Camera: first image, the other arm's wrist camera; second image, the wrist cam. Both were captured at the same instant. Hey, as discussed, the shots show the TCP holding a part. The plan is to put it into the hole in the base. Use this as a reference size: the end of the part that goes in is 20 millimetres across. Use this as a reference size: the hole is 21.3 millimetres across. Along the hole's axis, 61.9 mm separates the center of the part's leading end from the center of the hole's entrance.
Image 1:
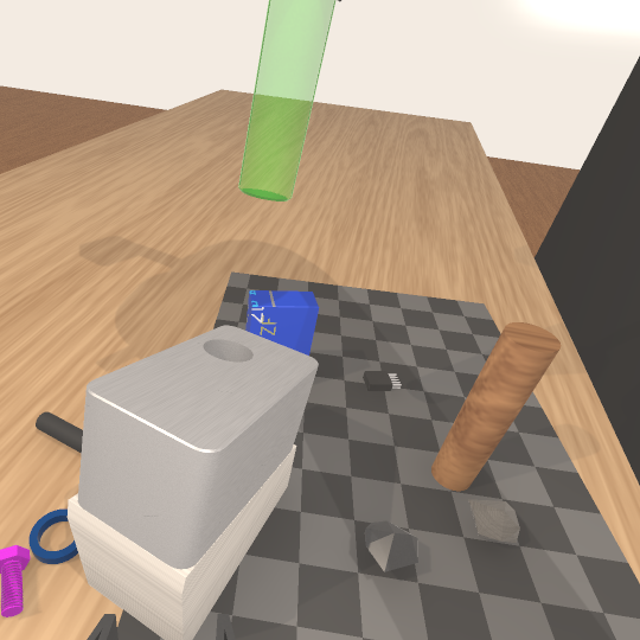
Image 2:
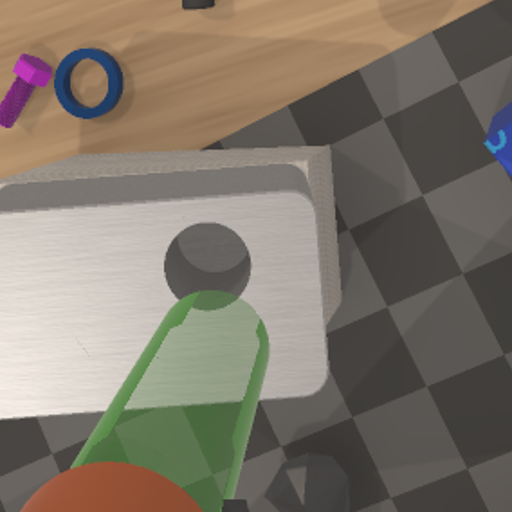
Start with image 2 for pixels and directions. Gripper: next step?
Tilt the part's back end 6° right, pivoting on its tip. Shift the part 4.7 mm left and 1.7 mm down in the image. Then guide it straight in.
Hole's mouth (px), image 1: [228, 350]
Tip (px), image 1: [264, 194]
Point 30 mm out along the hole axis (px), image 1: [243, 280]
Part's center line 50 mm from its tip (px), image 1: [296, 29]
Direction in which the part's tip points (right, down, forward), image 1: [-0.17, 0.84, 0.51]
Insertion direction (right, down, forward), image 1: [-0.21, 0.89, 0.41]
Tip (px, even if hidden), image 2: [213, 345]
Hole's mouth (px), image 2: [207, 266]
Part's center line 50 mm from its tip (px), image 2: [149, 494]
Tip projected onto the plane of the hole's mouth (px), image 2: [227, 259]
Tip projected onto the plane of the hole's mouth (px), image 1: [231, 346]
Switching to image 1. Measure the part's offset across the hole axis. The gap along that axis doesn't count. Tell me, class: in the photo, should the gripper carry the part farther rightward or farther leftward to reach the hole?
It should carry it farther leftward.
